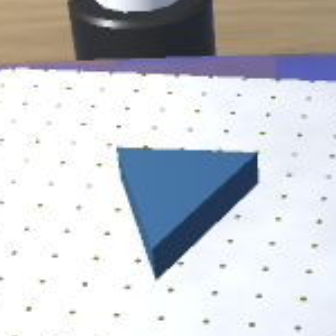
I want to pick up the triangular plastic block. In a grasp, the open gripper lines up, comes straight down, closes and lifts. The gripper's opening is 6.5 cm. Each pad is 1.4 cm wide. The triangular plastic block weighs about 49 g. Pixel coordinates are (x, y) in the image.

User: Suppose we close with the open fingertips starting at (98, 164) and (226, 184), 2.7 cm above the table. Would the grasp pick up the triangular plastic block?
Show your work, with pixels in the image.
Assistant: Way in: clear.
Between the pads: nothing. They close 0.9 cm short of it.
Answer: No
